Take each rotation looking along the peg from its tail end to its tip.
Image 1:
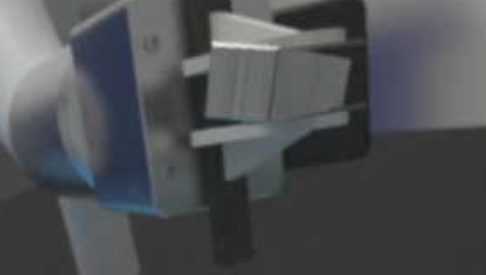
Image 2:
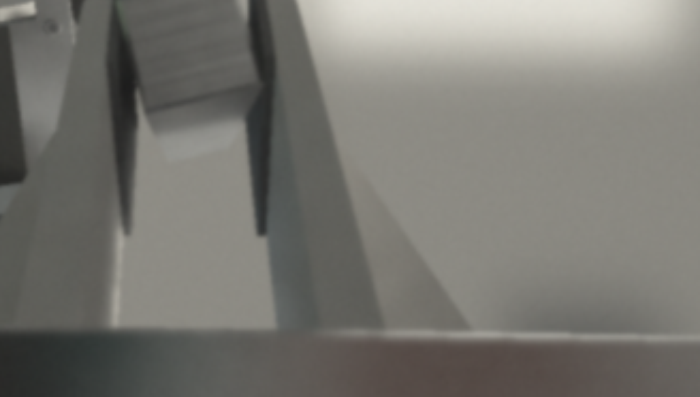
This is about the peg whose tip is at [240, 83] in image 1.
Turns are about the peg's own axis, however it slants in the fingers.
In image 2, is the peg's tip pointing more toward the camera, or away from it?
away
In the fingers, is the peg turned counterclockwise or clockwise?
counterclockwise
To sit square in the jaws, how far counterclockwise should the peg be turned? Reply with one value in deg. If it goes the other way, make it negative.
-13
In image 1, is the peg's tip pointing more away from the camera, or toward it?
toward
